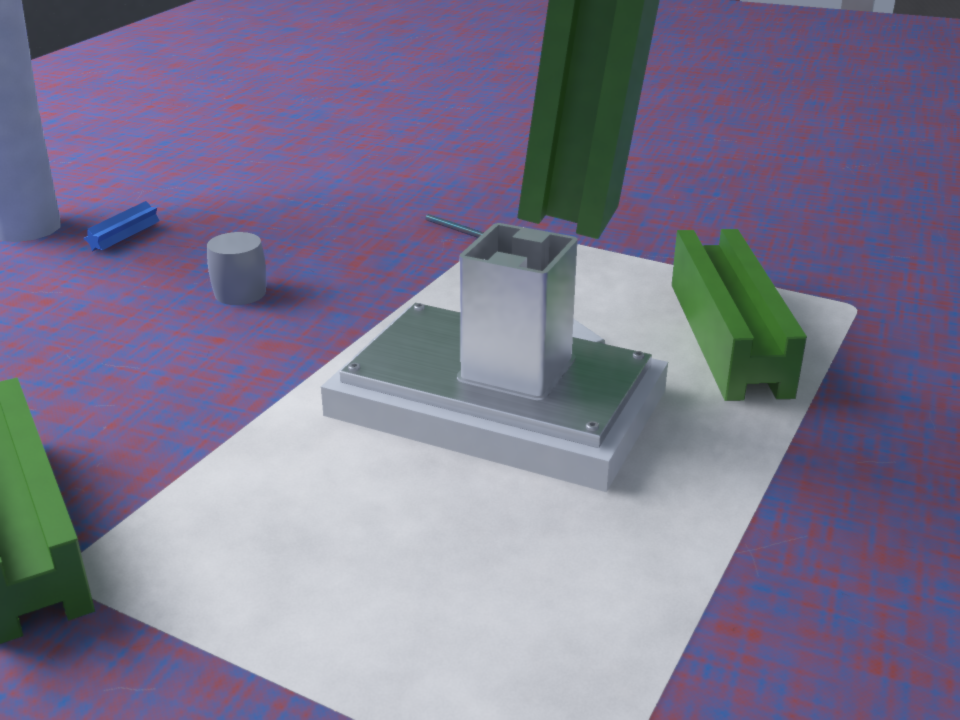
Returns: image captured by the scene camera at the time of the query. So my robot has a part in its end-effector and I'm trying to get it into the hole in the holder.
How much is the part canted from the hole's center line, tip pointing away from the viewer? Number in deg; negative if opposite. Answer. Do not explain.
+2
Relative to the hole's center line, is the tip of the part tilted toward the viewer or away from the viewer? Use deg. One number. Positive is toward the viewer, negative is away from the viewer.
-2
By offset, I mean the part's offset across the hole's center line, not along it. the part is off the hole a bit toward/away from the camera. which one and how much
toward, 8.0 mm
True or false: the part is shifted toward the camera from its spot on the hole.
True
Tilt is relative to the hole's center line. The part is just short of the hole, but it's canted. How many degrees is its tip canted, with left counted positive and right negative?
+7°
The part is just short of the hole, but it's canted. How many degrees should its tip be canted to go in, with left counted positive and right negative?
-7°
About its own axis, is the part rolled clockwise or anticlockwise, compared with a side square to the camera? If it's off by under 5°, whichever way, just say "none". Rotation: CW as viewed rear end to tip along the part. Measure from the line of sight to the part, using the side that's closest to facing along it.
Clockwise
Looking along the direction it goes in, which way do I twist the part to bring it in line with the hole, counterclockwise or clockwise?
Twist it 5° clockwise.
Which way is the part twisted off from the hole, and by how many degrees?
Counterclockwise, 5°
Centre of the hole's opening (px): (519, 247)
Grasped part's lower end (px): (568, 213)
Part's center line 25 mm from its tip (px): (577, 162)
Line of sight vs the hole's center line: 65°
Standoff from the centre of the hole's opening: 0.0212 m
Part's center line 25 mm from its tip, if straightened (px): (571, 161)
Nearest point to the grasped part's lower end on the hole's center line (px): (520, 205)
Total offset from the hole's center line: 0.0238 m
